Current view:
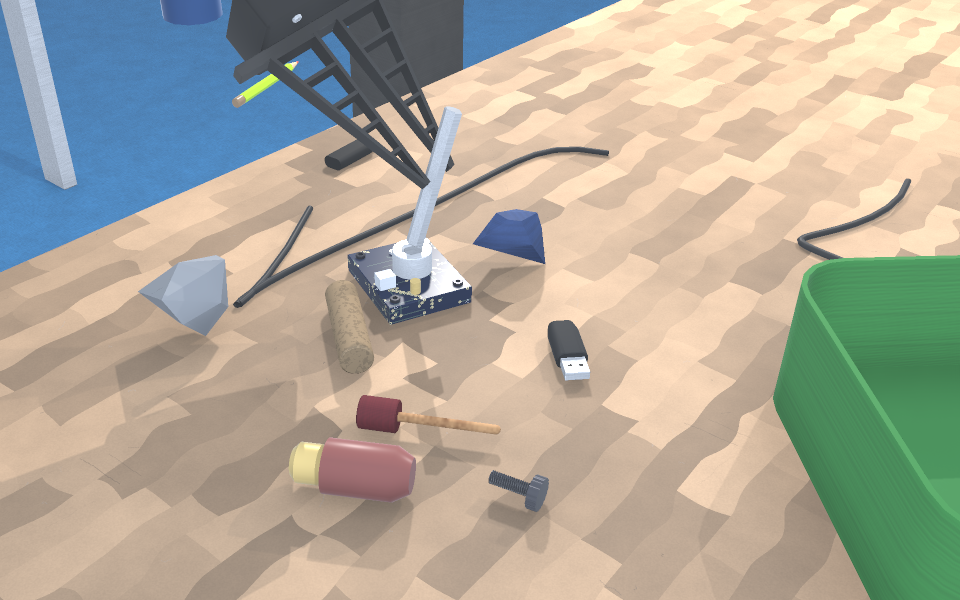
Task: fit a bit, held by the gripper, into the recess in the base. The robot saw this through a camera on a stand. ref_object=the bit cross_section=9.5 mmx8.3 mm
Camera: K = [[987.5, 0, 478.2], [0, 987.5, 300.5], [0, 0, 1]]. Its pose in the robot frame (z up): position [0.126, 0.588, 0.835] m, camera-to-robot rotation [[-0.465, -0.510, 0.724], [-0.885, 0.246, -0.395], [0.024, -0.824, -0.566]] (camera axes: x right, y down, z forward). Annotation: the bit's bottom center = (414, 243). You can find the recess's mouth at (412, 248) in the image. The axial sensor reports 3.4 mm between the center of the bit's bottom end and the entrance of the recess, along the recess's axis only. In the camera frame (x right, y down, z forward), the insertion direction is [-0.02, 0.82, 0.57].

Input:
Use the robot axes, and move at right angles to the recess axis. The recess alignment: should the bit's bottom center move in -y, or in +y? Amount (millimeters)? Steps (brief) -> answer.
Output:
Move right ≈ -1.3 mm, along [-0.41, -0.91, 0.00]
Move away from the camera ≈ 0.1 mm, along [0.91, -0.41, 0.00]
y: -1.3 × -0.91 + 0.1 × -0.41 = 1.1 mm
Final answer: +y, 1.1 mm
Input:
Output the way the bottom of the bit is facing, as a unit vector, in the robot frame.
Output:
[0.01, 0.29, -0.96]
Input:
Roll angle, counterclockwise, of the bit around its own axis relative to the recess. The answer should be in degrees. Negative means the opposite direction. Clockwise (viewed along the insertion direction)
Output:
+14
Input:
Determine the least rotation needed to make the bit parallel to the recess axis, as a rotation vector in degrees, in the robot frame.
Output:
[-17, 1, 0]
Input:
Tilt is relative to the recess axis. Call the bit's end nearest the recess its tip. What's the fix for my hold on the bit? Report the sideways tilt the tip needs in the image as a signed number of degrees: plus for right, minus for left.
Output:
16°
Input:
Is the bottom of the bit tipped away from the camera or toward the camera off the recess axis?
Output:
Toward
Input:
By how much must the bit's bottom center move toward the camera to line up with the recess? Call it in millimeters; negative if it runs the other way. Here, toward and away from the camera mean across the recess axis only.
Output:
-0.1
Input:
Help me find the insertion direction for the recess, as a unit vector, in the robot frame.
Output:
[0.00, 0.00, -1.00]
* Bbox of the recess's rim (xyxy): [403, 244, 420, 253]
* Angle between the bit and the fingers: 60°
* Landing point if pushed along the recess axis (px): (414, 248)
